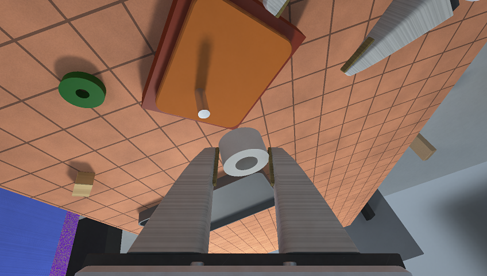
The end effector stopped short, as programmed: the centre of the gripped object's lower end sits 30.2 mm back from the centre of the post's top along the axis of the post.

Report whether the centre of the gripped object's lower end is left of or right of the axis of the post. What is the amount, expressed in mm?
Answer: Right, 19 mm
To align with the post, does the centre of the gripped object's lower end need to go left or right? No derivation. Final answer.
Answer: Left
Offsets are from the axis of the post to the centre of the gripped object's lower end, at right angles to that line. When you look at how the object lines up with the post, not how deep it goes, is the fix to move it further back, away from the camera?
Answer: No
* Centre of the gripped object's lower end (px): (240, 142)
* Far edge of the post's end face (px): (205, 118)
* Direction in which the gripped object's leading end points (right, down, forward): [-0.25, -0.75, 0.61]
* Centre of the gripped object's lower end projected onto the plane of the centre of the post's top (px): (230, 110)
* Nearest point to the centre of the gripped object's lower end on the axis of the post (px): (210, 146)
